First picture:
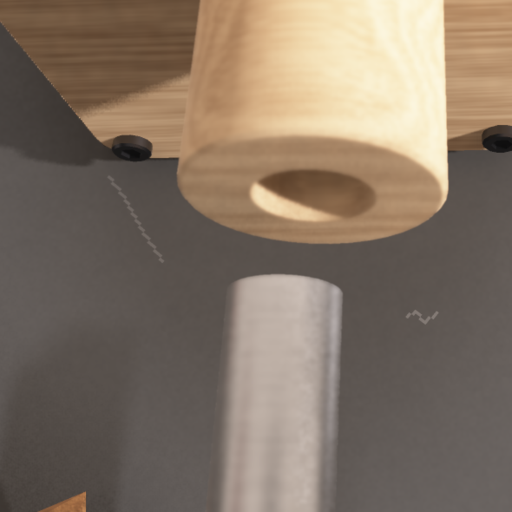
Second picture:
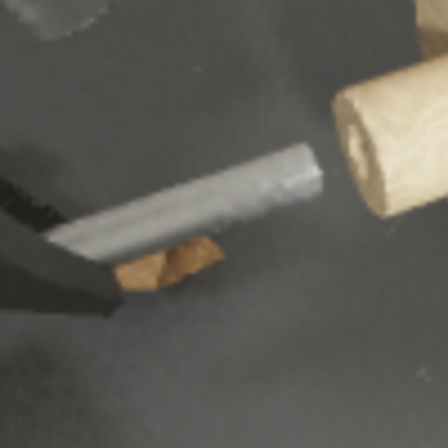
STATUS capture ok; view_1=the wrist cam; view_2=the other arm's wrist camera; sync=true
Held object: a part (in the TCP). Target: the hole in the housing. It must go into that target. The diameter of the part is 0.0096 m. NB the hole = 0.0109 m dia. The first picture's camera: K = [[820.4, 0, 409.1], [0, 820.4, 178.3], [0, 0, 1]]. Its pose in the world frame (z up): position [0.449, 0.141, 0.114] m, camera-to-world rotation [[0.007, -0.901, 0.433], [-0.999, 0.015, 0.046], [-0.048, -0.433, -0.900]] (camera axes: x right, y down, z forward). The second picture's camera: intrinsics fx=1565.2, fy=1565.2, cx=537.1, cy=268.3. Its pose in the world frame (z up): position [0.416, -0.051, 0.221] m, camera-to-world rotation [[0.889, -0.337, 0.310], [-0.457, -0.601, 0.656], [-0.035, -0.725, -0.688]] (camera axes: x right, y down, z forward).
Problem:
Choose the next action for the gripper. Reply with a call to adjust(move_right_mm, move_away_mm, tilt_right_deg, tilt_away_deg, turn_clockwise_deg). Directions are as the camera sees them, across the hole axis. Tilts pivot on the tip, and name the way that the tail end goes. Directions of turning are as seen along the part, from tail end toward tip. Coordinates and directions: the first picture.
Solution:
adjust(2.0, -1.8, 0, 0, 0)
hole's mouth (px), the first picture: (314, 196)
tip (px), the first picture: (285, 293)
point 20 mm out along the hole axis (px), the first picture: (301, 436)
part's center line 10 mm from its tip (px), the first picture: (277, 415)
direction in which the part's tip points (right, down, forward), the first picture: [0.00, -0.90, 0.43]
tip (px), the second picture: (312, 169)
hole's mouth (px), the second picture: (360, 155)
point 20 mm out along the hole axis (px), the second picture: (251, 193)
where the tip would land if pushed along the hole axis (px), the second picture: (356, 154)
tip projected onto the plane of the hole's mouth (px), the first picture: (291, 204)
